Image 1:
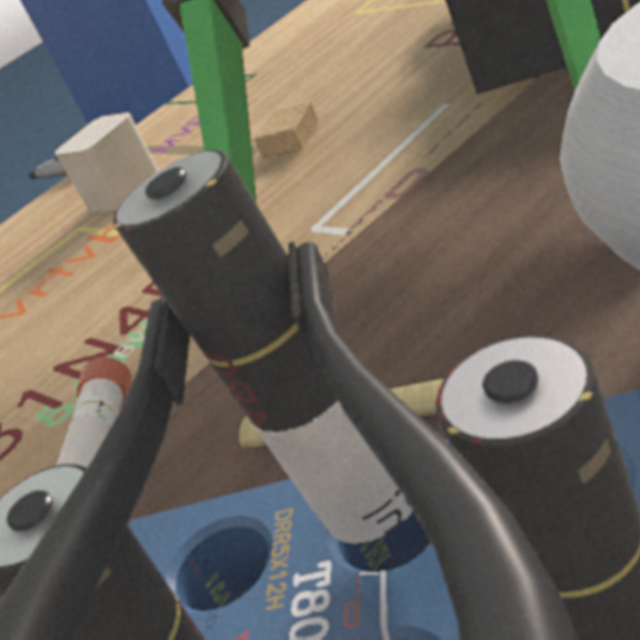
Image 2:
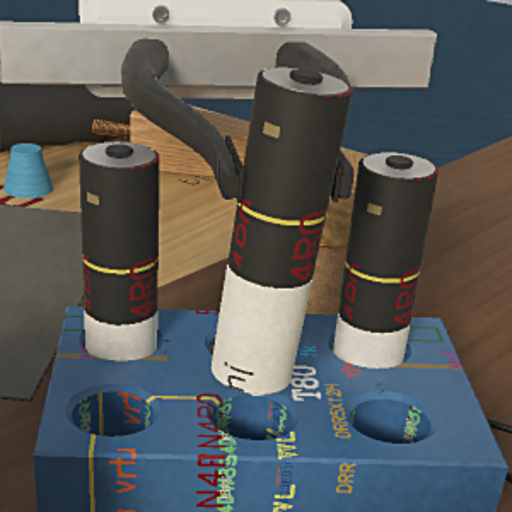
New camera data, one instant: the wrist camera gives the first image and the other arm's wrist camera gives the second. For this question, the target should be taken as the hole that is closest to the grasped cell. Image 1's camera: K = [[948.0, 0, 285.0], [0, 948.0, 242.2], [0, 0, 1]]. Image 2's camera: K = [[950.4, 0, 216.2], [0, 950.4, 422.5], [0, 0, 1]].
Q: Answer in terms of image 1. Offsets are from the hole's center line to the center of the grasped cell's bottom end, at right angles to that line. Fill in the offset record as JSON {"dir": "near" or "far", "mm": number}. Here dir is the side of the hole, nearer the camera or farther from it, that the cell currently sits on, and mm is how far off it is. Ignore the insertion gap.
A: {"dir": "near", "mm": 3.1}
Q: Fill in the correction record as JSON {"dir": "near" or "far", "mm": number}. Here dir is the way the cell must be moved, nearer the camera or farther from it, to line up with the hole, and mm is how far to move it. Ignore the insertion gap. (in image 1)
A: {"dir": "far", "mm": 3.1}
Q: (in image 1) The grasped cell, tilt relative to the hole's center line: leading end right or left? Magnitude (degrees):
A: right, 5°
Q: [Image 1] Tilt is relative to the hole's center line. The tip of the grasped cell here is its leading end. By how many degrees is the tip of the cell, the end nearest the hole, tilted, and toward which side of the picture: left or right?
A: 5° to the right
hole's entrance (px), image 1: [384, 522]
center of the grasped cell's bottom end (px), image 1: [372, 498]
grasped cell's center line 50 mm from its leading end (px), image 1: [222, 270]
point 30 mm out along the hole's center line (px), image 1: [320, 394]
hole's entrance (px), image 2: [253, 412]
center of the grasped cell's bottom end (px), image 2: [250, 373]
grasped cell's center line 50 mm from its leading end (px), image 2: [291, 157]
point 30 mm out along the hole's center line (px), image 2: [263, 295]
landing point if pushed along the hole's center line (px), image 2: [248, 405]
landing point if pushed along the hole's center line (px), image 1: [390, 534]
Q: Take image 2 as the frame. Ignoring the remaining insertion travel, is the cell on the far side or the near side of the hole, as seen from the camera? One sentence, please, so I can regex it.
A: It is on the far side.
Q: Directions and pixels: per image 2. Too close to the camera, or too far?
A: Too far.
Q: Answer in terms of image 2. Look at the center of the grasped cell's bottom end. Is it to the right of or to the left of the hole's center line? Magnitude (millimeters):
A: left, 1.2 mm
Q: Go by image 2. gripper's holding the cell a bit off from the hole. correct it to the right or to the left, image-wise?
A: to the right
